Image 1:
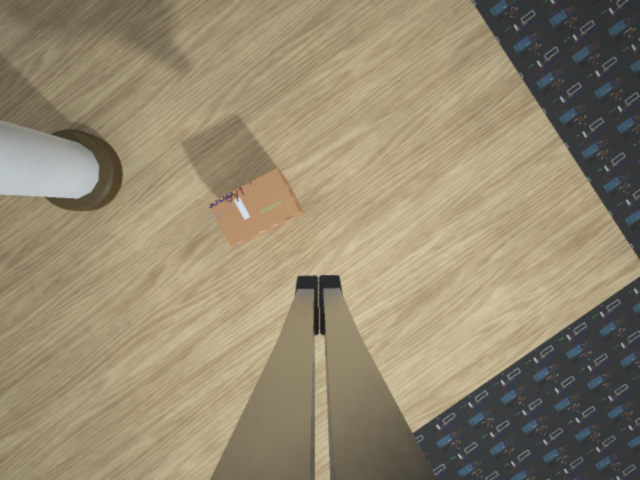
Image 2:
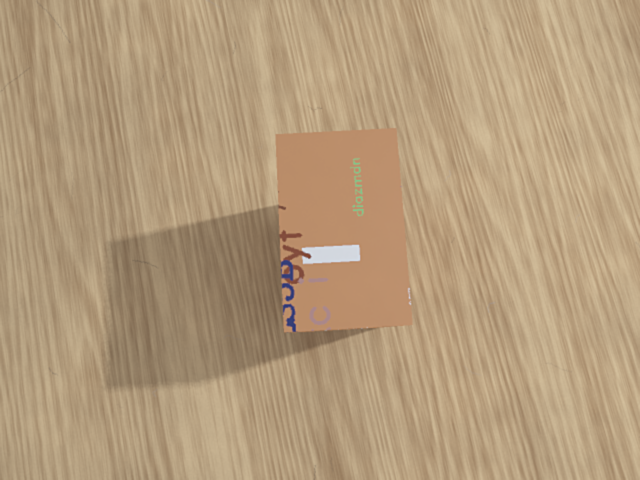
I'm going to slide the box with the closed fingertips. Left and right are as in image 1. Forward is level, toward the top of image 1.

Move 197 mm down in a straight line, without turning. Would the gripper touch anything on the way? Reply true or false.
false
